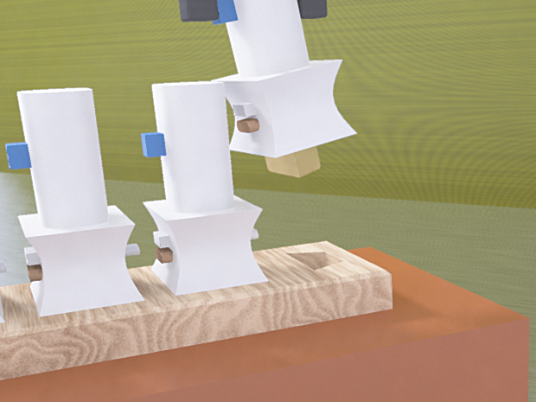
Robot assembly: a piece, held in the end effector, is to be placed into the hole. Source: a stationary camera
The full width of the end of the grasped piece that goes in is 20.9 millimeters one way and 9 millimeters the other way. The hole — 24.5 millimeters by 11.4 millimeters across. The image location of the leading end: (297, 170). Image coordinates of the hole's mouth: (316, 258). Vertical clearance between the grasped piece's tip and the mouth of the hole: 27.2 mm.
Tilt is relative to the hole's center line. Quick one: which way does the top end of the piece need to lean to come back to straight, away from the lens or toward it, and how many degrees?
Away from the lens, 3.8°
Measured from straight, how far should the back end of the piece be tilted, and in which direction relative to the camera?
3.8°, away from the camera
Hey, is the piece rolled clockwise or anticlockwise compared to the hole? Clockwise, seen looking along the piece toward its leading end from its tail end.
anticlockwise
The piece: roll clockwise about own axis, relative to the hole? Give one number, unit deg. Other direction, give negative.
-6.4
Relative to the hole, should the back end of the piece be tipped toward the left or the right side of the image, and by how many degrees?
Toward the right side, 8.8 degrees
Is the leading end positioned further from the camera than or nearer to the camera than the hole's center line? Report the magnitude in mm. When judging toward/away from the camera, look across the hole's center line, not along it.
nearer, 1.7 mm
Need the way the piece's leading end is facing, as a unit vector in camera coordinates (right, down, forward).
[0.18, 0.91, 0.37]
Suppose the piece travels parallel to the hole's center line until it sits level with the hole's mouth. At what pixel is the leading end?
(303, 261)
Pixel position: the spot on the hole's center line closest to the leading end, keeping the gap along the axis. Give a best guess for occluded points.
(311, 168)
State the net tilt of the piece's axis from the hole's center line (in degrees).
9.5°
